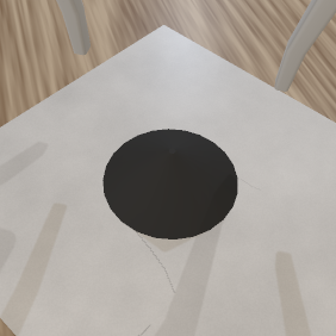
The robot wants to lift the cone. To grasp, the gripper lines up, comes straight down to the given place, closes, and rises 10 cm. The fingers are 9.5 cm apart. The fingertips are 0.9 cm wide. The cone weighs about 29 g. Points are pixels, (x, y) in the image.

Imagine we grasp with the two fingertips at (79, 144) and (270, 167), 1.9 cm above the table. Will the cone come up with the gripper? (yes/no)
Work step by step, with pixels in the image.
Way in: clear.
The fingers overlap it by 0.4 cm from their tips.
They meet a corner or a slope.
That's too steep for friction to hold.
Answer: no
